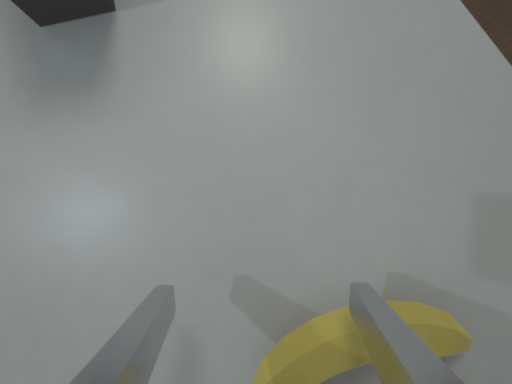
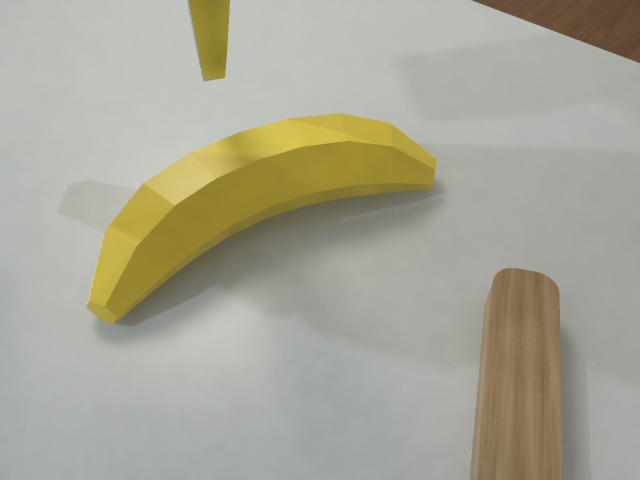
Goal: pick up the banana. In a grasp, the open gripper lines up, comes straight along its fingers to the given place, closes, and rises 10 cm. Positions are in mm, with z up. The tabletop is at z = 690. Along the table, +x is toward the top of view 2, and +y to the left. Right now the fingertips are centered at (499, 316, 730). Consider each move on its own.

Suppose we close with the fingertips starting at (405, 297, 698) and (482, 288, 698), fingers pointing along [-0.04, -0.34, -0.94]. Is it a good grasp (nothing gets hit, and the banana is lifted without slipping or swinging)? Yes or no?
No

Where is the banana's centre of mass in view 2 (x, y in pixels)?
(259, 187)

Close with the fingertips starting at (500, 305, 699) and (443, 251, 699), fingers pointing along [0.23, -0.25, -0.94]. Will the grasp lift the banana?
Yes

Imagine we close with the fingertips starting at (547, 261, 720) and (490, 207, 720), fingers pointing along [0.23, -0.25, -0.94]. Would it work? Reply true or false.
false

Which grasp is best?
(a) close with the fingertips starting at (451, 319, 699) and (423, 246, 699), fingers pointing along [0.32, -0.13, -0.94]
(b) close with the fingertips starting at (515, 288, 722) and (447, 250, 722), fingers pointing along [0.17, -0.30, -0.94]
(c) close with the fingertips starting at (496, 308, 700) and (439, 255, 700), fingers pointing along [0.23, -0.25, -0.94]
(c)
